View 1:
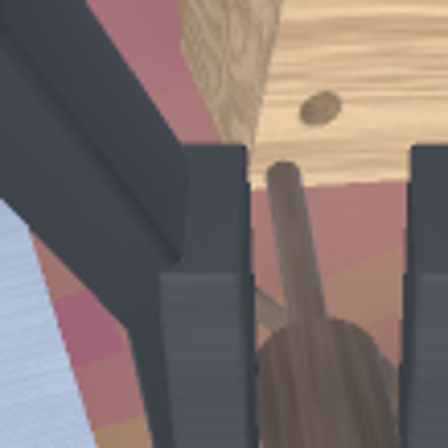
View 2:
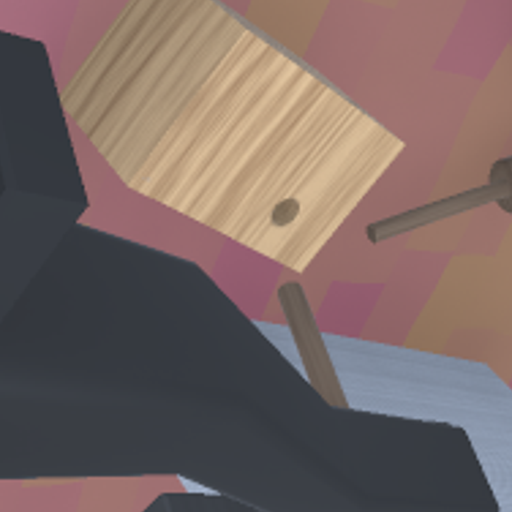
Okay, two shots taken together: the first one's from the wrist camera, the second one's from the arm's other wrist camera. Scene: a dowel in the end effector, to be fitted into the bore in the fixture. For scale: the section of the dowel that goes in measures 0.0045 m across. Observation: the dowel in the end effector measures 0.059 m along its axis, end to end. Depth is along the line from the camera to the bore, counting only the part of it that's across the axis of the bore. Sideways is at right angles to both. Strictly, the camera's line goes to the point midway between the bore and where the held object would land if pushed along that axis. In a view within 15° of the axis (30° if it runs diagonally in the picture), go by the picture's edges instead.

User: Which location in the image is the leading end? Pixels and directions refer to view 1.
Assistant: (282, 175)
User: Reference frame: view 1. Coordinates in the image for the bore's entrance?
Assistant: (321, 111)
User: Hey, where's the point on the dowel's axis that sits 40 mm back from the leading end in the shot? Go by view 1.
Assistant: (318, 379)
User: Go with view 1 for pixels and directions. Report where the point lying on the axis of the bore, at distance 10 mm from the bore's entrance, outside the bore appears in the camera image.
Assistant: (347, 159)
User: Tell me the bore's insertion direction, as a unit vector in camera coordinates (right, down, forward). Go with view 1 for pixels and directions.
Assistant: [-0.32, -0.74, 0.59]
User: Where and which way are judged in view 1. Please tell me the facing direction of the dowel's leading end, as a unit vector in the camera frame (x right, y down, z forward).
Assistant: [-0.12, -0.67, 0.74]
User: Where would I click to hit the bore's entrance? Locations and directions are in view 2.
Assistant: (286, 213)
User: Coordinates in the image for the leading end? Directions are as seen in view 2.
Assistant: (289, 290)
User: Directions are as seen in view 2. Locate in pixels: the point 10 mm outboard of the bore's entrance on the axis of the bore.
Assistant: (315, 243)
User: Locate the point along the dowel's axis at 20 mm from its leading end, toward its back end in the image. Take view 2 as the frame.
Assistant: (322, 375)
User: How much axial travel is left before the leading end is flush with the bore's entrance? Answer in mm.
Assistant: 11.6 mm
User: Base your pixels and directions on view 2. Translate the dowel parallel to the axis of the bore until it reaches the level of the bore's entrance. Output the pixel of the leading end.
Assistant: (257, 254)
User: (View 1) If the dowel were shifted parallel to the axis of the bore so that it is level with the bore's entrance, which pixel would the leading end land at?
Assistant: (255, 118)
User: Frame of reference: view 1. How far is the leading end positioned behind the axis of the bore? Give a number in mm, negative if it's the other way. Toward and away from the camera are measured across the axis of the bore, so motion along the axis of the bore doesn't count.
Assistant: -4.2
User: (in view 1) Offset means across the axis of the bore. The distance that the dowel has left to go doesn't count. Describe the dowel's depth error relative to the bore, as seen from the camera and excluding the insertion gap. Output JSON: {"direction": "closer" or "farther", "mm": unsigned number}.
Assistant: {"direction": "closer", "mm": 4.2}
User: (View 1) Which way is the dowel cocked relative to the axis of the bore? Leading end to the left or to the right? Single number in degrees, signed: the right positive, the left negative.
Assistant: 8
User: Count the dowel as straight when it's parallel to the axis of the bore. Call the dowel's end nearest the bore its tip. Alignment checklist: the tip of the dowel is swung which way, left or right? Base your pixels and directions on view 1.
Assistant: right
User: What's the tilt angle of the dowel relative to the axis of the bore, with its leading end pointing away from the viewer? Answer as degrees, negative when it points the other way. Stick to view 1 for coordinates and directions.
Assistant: 13
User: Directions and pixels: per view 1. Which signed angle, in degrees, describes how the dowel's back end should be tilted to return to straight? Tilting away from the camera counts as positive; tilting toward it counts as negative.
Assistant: +13°
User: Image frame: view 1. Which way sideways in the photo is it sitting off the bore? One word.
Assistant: left
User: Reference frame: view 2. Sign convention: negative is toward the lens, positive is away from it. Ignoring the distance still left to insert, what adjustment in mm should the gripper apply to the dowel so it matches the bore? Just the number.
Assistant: -2.7
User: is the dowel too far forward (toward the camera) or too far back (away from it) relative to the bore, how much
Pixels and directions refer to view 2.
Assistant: too far back, 2.7 mm
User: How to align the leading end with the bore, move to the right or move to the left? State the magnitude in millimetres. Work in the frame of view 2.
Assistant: right, 8.6 mm
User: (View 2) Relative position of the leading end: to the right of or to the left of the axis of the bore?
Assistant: left
